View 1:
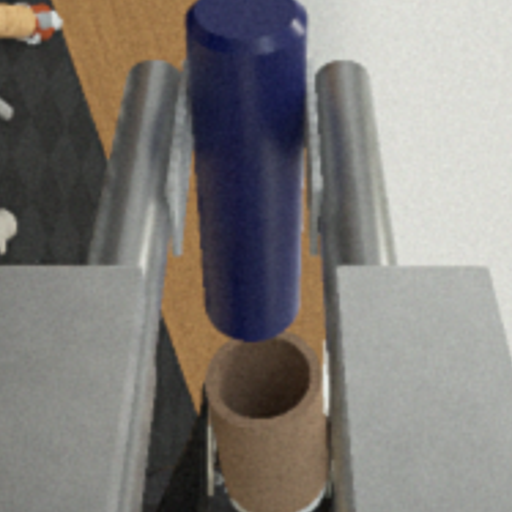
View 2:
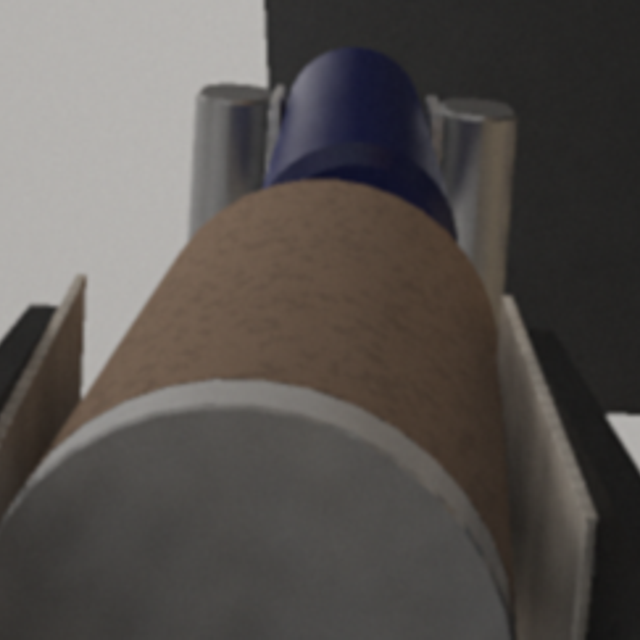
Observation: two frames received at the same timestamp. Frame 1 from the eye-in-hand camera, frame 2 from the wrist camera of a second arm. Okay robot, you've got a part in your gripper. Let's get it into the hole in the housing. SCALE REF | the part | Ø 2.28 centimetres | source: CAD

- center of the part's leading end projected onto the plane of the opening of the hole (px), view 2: (327, 352)
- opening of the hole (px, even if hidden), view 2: (324, 349)
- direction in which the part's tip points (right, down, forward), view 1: [0.00, 0.80, 0.60]
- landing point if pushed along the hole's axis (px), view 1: (262, 377)
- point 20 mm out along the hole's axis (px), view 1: (256, 325)
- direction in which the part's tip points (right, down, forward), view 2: [0.00, 0.07, -1.00]
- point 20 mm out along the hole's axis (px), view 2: (345, 271)
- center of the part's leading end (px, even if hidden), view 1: (252, 306)
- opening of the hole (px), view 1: (263, 376)
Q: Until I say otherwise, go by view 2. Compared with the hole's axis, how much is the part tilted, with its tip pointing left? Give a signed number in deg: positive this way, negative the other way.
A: -4
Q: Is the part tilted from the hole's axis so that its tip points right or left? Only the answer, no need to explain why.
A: right
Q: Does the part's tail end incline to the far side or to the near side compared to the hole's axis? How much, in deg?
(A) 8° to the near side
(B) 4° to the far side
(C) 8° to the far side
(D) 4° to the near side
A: B
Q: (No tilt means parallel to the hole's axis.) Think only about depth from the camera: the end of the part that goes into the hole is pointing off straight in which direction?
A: Toward the camera
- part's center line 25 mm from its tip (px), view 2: (354, 195)
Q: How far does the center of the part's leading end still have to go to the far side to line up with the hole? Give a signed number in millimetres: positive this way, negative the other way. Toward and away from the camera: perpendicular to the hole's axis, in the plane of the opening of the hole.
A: -0.2
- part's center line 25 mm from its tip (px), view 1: (250, 236)
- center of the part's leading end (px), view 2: (354, 250)
